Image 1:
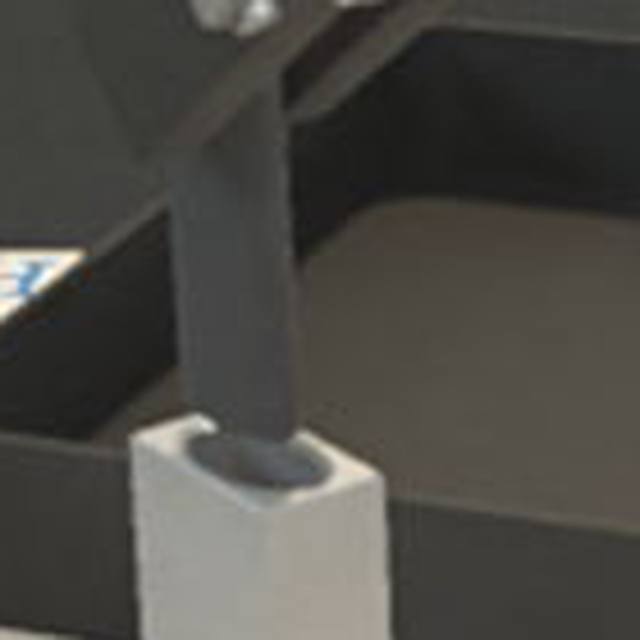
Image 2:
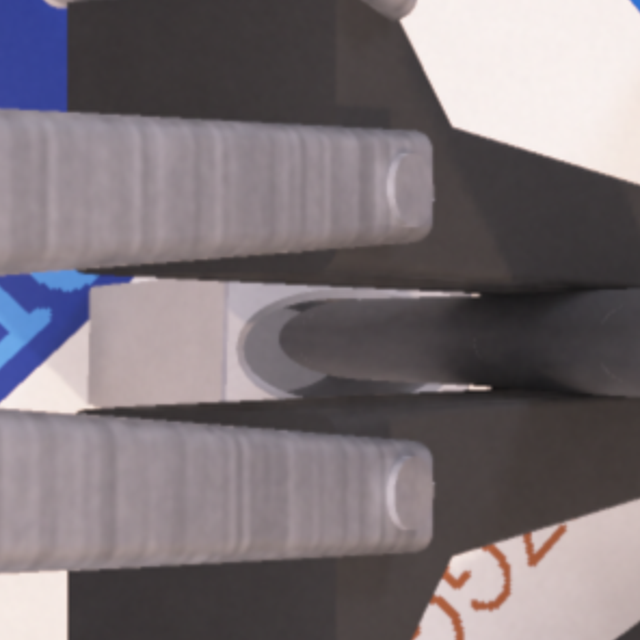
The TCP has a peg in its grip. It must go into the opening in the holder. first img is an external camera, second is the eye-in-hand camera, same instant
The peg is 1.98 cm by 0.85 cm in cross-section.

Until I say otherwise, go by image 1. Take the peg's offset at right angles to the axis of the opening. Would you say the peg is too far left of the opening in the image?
Yes
